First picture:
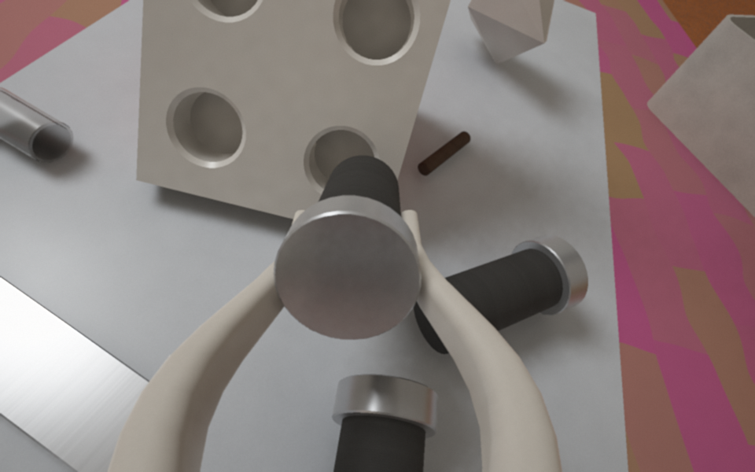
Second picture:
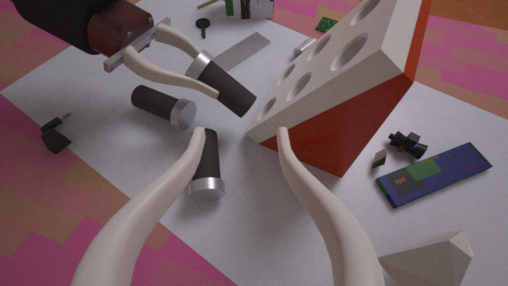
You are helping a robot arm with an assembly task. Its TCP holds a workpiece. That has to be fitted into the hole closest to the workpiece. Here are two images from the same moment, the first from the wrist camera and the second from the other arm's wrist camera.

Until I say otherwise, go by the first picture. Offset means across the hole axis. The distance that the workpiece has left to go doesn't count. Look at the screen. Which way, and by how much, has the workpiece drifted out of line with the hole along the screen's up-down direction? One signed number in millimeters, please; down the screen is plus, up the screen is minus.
+6.3 mm
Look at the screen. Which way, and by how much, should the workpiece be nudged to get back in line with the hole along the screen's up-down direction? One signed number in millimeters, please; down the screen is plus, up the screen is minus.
-6.3 mm
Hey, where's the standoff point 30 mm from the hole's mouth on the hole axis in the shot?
(335, 184)
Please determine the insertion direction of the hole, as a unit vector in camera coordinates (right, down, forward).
[0.00, -0.40, 0.92]
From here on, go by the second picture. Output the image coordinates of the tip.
(248, 107)
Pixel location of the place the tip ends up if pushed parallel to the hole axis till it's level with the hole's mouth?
(260, 117)
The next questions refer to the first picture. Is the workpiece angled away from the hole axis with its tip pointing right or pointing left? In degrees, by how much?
1° right
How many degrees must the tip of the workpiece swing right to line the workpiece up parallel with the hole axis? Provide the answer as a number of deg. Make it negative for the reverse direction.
-1
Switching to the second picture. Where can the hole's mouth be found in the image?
(266, 108)
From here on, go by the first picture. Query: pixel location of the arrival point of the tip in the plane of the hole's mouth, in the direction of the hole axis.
(364, 179)
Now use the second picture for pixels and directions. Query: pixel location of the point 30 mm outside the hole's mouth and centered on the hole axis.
(245, 91)
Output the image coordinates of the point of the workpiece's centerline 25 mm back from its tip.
(229, 92)
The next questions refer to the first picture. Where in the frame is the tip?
(363, 190)
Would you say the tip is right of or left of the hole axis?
right
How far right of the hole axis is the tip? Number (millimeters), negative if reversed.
9.6
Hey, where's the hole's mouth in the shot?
(341, 164)
